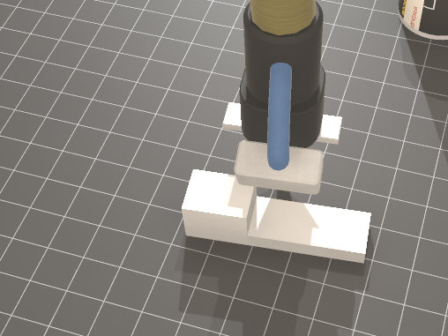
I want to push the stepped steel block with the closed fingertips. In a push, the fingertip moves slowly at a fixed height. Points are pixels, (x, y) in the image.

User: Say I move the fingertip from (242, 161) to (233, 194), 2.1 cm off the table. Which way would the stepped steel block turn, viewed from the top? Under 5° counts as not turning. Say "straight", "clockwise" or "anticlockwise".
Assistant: anticlockwise
